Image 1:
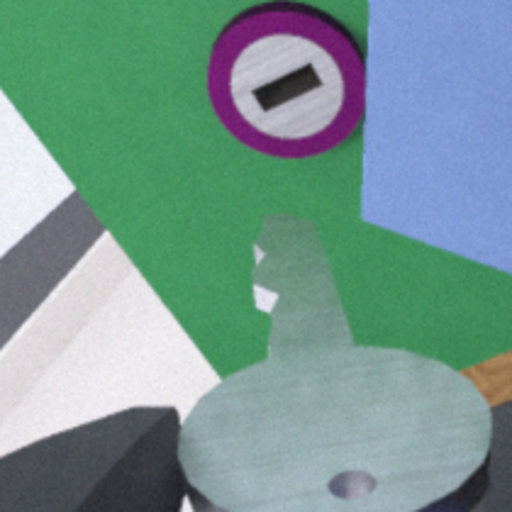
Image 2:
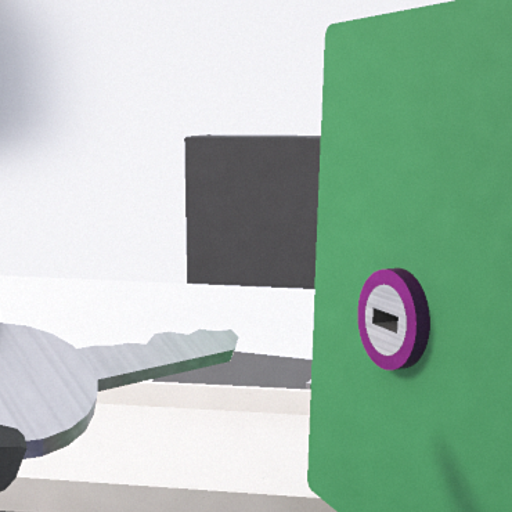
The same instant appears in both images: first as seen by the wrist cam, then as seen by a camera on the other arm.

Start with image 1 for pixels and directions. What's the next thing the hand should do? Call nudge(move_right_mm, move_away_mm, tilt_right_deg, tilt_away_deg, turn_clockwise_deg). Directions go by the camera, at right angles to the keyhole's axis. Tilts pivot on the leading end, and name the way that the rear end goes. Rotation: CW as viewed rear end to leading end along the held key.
nudge(-0.5, 0.4, -10, 6, -25)
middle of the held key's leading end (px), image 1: (275, 225)
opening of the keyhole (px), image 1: (287, 87)
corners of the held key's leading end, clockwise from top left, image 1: (263, 216), (285, 213), (287, 235), (265, 238)
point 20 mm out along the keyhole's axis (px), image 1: (277, 166)
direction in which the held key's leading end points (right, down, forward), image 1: [-0.25, -0.59, 0.77]
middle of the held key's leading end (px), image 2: (233, 339)
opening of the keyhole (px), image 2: (385, 320)
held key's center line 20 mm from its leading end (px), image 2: (137, 359)
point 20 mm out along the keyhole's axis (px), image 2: (296, 330)
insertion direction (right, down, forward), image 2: [0.91, -0.14, 0.39]
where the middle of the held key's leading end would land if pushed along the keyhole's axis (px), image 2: (387, 321)
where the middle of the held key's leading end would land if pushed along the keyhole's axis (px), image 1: (291, 85)
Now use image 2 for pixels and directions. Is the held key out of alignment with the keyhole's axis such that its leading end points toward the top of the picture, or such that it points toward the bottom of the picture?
up
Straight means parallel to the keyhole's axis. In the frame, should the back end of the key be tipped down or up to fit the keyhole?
up
